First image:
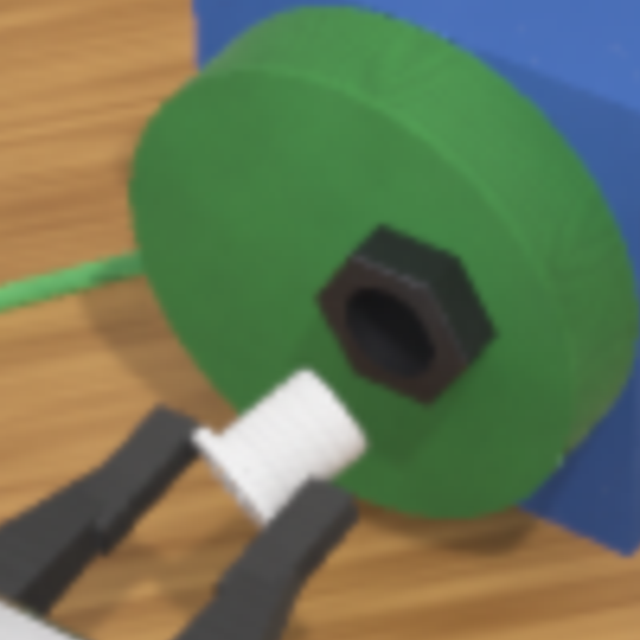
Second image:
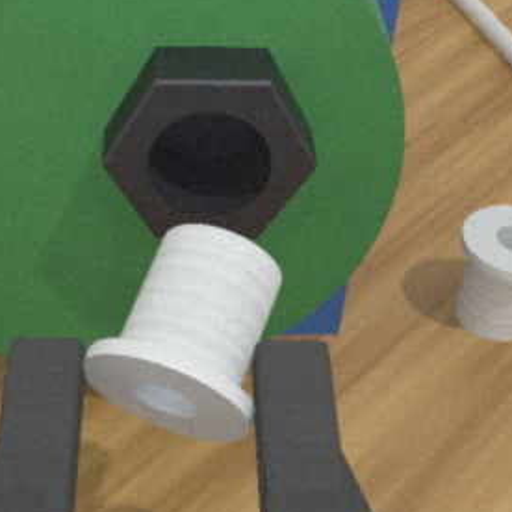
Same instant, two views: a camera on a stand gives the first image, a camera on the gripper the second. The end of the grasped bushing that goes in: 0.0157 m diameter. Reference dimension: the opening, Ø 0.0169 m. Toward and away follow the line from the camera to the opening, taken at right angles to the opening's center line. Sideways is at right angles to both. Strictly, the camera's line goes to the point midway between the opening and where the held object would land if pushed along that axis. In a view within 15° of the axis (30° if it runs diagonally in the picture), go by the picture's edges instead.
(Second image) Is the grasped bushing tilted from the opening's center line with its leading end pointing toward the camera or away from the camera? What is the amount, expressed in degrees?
Toward, 20 deg
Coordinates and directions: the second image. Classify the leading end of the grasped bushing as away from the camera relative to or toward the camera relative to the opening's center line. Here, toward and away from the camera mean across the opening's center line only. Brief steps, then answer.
The second image: leading end at (221, 262), opening at (209, 166)
The first image: leading end at (334, 409), opening at (389, 332)
Let g be the gap along the axis, d the offset away from the second image's camera, and s the offset to the right in the second image
s ≈ 1.1 mm
In the second image it looks 11.7 mm out along the axis: 0.57 g + 0.82 d - 0.01 s = 11.7
In the first image it looks 14.3 mm out along the axis: 0.79 g + 0.49 d - 0.36 s = 14.3
Solving: g = 17.1 mm, d = 2.4 mm
Answer: Away
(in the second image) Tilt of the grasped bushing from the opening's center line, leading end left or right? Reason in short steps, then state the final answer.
Leading end at (221, 262)
10 mm back along its center line: (193, 330)
If it were straight, that would be at (224, 317)
The difference has a component of 31.3 px left
At about 8.39 px/mm, that's 31.3 / 8.39 = 3.7 mm
Its back end leans asin(3.7 / 10) = 22° that way, so its leading end points right
Answer: Right
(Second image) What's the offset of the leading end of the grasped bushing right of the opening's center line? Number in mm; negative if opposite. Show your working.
Leading end at (221, 262), opening at (209, 166)
Gap along the axis ≈ 17.0 mm
Pushed straight in, it lands at (218, 181)
Its miss has a component of 8.1 px right
Scale that way ≈ 7.37 px/mm
Offset = 8.1 / 7.37 = 1.1 mm
Answer: +1.1
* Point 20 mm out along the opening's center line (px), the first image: (316, 406)
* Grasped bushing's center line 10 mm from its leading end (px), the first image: (284, 450)
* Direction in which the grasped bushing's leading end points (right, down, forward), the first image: [0.77, -0.61, 0.20]
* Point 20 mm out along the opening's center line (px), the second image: (212, 262)
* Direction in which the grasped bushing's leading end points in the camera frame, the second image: [0.36, -0.86, 0.36]
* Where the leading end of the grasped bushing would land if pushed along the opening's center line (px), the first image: (396, 347)
